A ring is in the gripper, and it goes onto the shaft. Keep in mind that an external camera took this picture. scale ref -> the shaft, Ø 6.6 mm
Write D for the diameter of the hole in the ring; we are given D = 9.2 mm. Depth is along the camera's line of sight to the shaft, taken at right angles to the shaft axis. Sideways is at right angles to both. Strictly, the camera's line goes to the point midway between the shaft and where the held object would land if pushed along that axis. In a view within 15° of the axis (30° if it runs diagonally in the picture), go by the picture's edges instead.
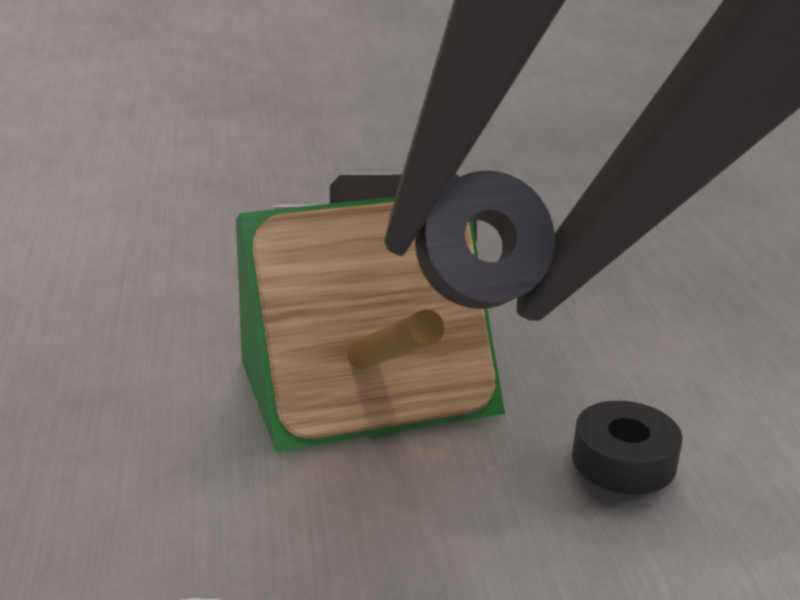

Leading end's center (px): (477, 245)
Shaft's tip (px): (427, 327)
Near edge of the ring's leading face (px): (422, 272)
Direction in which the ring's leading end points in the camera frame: [-0.20, 0.15, 0.97]
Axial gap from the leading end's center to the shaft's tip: 9.0 mm
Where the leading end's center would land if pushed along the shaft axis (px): (461, 254)

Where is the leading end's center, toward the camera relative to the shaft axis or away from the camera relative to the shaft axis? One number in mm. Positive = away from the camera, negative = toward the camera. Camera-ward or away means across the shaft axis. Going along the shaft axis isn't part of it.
12.3

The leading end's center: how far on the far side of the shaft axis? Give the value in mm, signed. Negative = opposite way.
12.3

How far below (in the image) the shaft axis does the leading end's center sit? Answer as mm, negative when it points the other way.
-9.2

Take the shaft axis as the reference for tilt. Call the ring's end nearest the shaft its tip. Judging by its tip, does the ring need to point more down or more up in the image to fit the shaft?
up

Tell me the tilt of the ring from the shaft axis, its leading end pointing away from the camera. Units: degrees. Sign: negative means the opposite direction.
3
